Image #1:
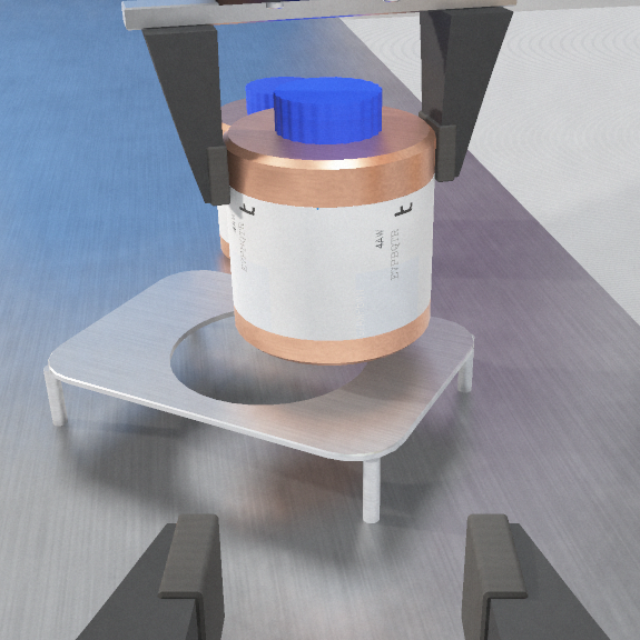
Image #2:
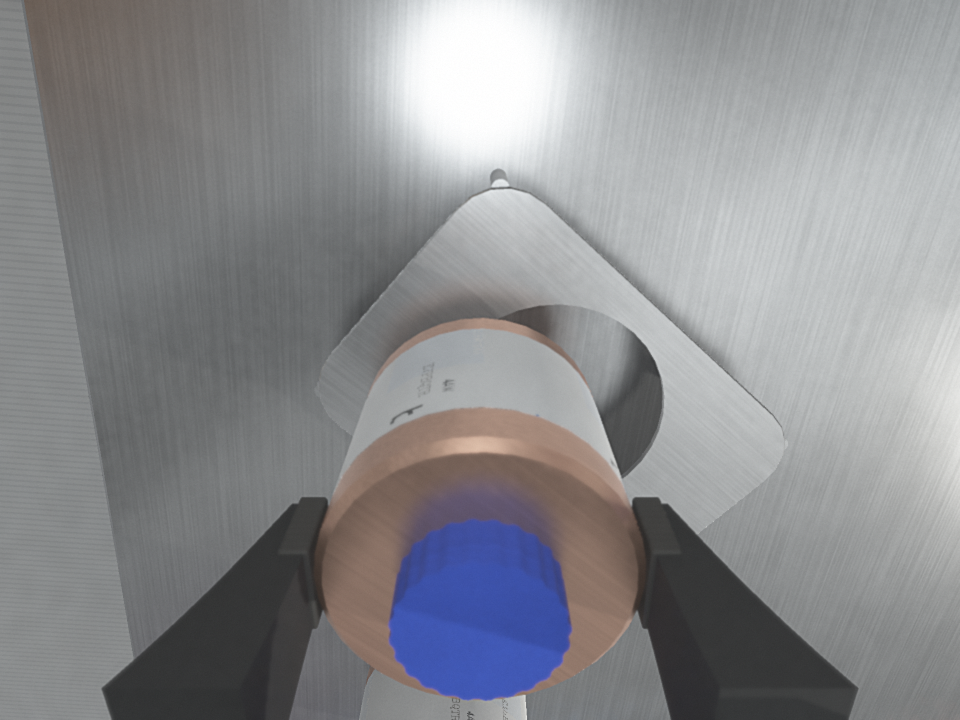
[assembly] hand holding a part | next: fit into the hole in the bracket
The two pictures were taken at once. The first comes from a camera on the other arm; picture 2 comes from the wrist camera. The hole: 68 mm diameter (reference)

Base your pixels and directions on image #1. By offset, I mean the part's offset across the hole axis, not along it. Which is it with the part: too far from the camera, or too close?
Too far from the camera, 3.5 mm.
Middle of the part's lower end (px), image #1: (332, 319)
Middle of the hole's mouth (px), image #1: (270, 350)
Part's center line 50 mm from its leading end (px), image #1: (329, 179)
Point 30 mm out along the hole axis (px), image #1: (266, 270)
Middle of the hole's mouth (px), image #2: (551, 411)
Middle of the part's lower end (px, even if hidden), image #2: (480, 423)
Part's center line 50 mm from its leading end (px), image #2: (480, 533)
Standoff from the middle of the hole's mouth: 9.3 mm
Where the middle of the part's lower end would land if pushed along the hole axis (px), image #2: (480, 408)
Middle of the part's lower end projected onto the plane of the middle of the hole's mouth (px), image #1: (332, 343)
